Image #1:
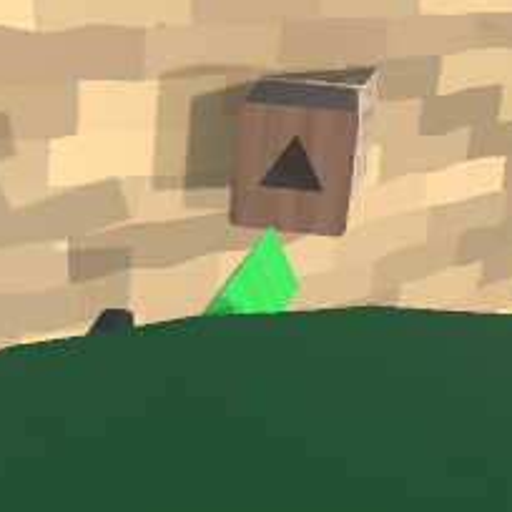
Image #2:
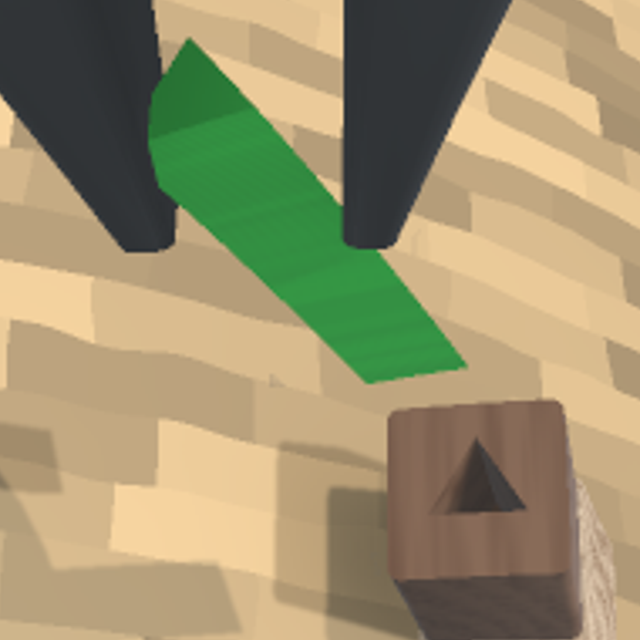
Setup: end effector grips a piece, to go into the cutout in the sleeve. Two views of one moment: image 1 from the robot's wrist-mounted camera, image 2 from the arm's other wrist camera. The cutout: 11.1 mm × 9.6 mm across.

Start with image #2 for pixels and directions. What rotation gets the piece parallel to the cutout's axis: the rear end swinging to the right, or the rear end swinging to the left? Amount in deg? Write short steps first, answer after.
Tip at (416, 349)
30 mm back along its center line: (253, 166)
If it were straight, that would be at (326, 122)
The difference has a component of 84.2 px to the left
At about 15.8 px/mm, that's 84.2 / 15.8 = 5.3 mm
Its rear end leans asin(5.3 / 30) = 10° that way, so its tip points to the right
Final answer: Right, 10 degrees

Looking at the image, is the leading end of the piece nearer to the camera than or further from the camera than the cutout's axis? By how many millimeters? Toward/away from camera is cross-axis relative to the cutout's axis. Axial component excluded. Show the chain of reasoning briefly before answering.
Image #2: tip at (416, 349), cutout at (477, 487)
Image #1: tip at (267, 261), cutout at (292, 170)
Let g be the gap along the axis, d the offset away from image #2's camera, and s the offset to the right in image #2
s ≈ -1.0 mm
In image #2 it looks 12.9 mm out along the axis: 0.45 g + 0.89 d + 0.01 s = 12.9
In image #1 it looks 12.3 mm out along the axis: 0.27 g - 0.87 d - 0.41 s = 12.3
Solving: g = 34.5 mm, d = -3.0 mm
Final answer: Nearer, 3.0 mm

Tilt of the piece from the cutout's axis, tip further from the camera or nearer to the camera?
Further

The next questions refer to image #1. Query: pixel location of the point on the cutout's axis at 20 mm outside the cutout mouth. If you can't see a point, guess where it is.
(282, 206)

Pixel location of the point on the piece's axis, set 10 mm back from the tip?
(245, 293)

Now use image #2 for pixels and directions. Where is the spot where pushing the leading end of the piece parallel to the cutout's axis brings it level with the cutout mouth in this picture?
(475, 511)

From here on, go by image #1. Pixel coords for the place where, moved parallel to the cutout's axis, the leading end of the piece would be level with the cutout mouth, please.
(289, 187)

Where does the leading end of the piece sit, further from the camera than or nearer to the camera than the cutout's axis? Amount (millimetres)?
Further, 3.0 mm

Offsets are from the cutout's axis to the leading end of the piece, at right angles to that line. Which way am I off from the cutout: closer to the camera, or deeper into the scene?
Deeper into the scene.
